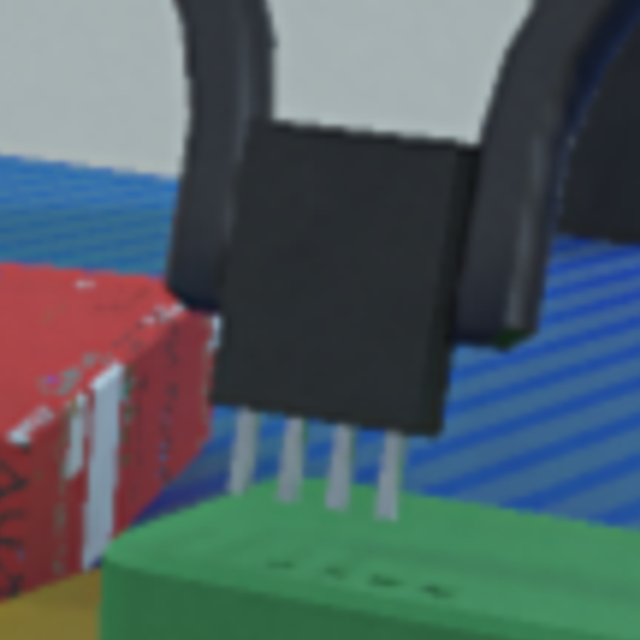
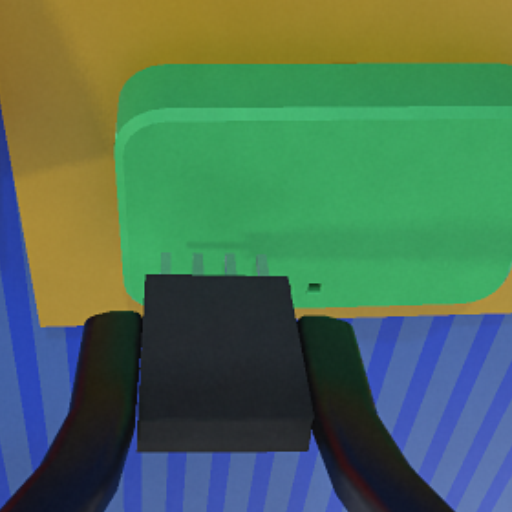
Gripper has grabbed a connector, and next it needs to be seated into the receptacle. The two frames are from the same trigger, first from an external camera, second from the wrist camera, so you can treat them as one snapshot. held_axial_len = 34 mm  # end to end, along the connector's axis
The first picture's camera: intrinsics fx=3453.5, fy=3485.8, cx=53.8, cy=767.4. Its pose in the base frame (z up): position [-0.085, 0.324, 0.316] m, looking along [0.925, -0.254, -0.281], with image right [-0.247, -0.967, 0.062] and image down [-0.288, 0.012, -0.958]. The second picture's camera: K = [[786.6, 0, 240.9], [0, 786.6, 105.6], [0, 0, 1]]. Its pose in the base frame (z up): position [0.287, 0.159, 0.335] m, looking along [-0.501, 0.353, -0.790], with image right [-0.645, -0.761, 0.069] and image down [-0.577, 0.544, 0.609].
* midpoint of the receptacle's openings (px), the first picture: [359, 576]
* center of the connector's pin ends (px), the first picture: [311, 505]
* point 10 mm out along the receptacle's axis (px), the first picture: [369, 464]
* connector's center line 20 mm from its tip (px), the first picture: [343, 287]
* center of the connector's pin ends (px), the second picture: [213, 256]
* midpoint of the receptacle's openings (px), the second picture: [271, 289]
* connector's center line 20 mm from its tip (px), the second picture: [219, 350]
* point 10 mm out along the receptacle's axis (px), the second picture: [277, 338]
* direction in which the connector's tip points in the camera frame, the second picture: [-0.07, -0.47, 0.88]
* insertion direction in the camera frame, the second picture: [-0.07, -0.61, 0.79]
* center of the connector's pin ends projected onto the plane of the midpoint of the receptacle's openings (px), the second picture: [212, 243]
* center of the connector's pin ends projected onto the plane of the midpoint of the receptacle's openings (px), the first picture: [308, 535]
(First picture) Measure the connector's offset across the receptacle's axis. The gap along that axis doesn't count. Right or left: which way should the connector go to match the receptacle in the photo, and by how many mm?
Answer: Right, 4.9 mm
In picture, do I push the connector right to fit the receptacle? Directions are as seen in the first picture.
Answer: Yes
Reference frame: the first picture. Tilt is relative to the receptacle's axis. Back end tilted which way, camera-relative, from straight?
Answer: Away from the camera.
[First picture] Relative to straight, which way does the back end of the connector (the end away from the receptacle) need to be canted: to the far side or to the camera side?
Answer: Camera side
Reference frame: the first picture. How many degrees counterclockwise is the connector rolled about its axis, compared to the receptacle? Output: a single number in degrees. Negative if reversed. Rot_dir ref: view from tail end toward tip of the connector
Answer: -3
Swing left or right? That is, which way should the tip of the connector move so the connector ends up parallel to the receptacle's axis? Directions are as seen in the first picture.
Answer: right
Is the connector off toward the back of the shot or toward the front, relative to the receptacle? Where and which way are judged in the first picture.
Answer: Toward the back
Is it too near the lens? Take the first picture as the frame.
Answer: No
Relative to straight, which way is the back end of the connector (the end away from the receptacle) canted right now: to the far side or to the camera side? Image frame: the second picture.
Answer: Camera side
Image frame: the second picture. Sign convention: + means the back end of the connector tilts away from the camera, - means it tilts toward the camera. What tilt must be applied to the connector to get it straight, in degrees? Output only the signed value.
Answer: +9
